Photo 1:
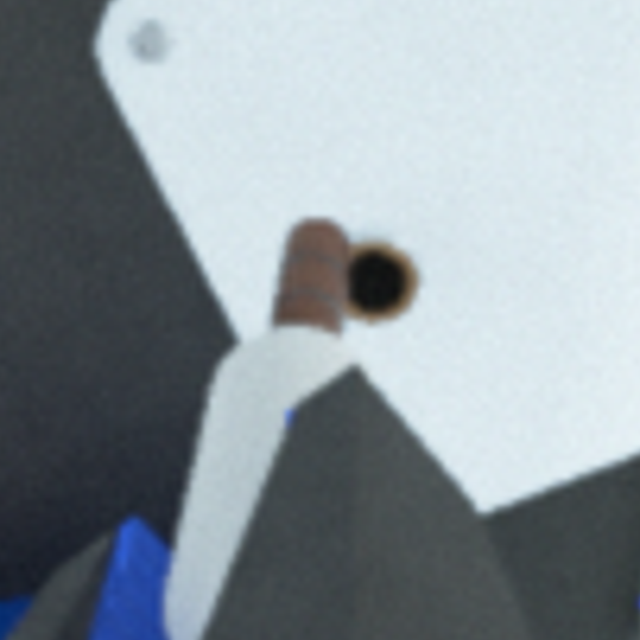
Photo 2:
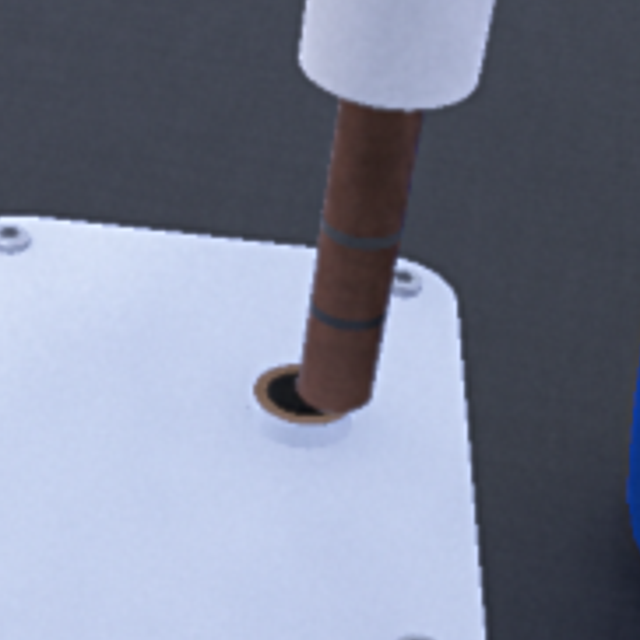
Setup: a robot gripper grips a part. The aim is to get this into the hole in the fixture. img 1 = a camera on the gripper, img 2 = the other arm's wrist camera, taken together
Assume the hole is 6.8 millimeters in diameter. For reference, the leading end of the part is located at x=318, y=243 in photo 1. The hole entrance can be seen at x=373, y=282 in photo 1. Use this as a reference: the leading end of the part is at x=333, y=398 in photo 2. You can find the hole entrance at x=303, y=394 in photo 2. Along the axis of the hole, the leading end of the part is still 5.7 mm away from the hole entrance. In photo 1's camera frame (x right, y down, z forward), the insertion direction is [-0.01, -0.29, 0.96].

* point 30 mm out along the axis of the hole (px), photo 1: x=360, y=441
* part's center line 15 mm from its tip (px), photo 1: x=307, y=316
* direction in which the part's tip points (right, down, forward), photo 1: [-0.02, -0.29, 0.96]
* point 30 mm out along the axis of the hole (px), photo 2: x=353, y=85
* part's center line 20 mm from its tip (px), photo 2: x=368, y=188
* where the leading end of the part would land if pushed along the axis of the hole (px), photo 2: x=324, y=451
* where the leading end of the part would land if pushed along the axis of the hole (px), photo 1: x=321, y=219
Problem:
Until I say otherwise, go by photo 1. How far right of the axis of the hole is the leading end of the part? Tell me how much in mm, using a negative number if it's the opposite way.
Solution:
-5.7
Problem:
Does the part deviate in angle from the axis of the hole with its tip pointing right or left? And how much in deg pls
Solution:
0°
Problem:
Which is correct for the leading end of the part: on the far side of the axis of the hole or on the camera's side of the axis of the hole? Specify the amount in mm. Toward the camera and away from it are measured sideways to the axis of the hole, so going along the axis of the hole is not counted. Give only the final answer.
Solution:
5.8 mm to the camera's side
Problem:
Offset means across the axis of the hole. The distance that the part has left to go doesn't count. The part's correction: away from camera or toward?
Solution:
Away from the camera.
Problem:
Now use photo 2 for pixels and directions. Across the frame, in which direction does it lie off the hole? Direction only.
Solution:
right
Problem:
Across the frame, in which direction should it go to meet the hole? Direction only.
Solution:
left
